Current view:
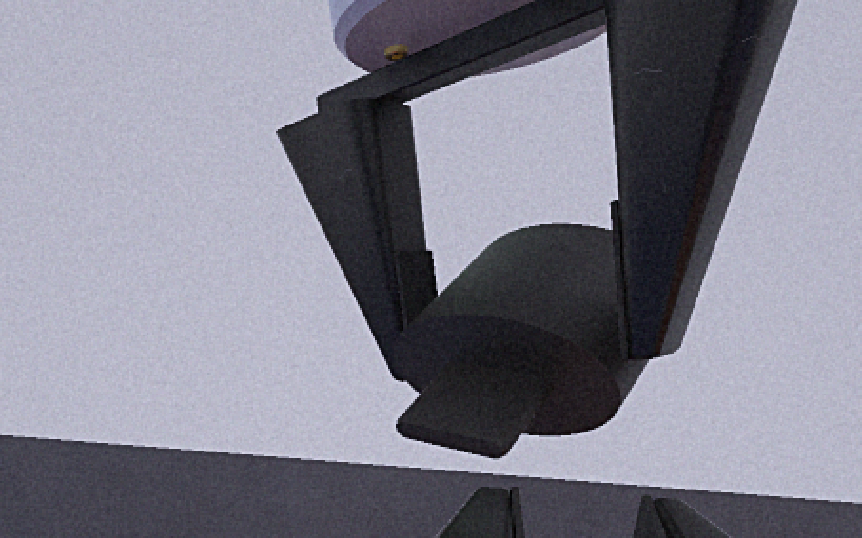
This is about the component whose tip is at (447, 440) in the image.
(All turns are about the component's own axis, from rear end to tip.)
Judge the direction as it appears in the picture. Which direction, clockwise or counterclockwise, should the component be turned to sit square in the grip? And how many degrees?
Counterclockwise, 16°
